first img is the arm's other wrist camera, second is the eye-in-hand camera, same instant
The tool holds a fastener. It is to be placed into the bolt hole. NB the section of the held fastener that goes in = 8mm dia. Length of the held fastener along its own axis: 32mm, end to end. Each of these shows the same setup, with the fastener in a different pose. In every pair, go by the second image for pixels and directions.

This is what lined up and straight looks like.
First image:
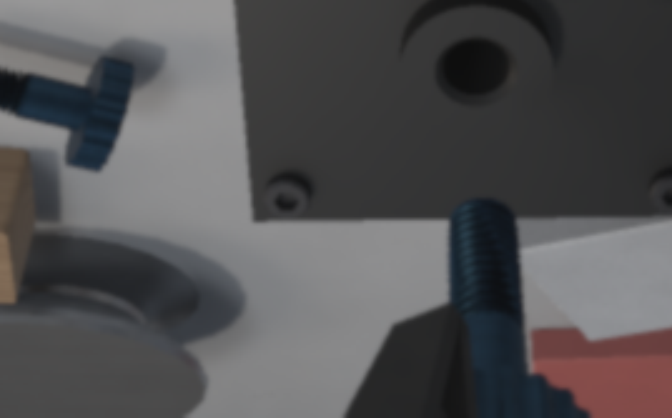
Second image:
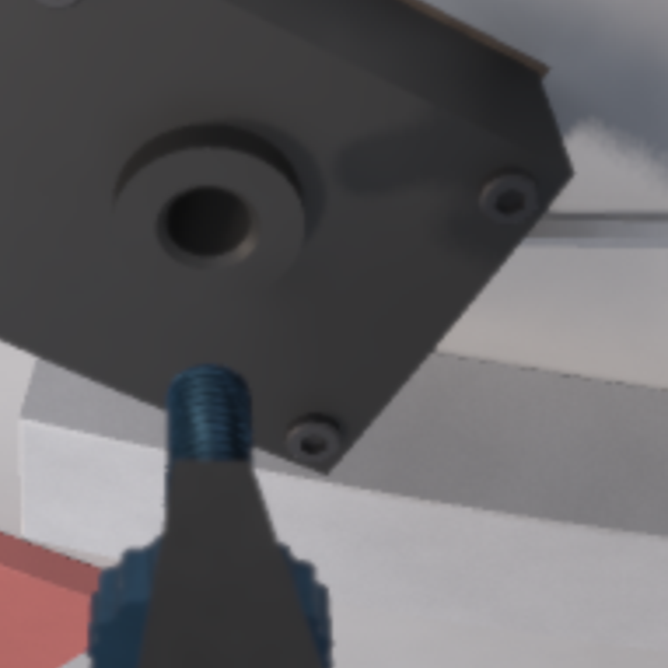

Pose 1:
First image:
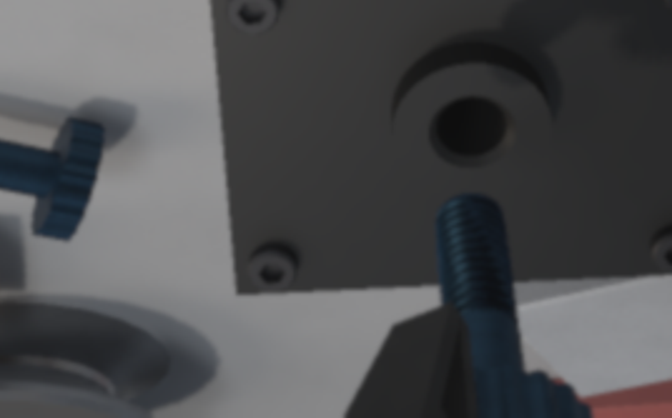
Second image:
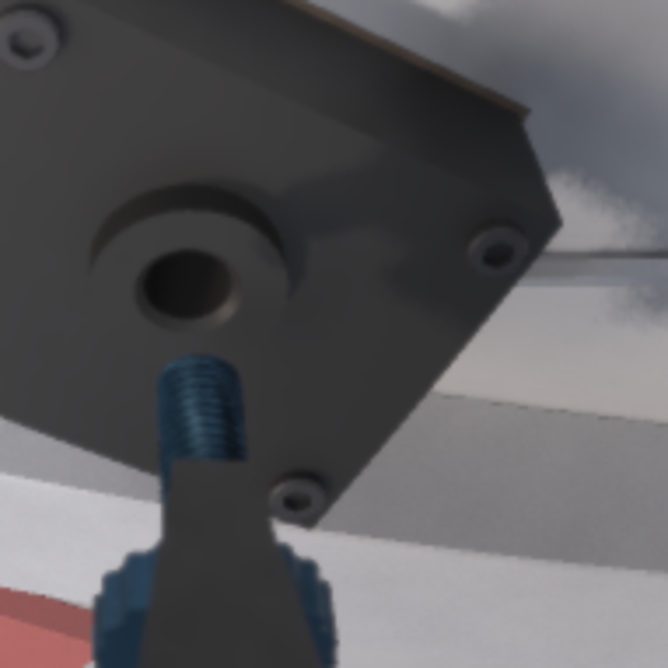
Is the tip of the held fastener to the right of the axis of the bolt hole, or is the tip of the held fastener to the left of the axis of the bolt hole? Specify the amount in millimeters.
right, 0.5 mm
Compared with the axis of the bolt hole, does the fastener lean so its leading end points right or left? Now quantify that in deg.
0 degrees
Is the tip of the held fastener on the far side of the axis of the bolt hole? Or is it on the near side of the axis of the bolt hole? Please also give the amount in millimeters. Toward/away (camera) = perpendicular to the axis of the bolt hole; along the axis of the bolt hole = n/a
near side, 3.5 mm
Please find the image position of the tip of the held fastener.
(199, 382)
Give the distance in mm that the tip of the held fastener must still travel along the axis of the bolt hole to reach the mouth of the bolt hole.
18.3 mm
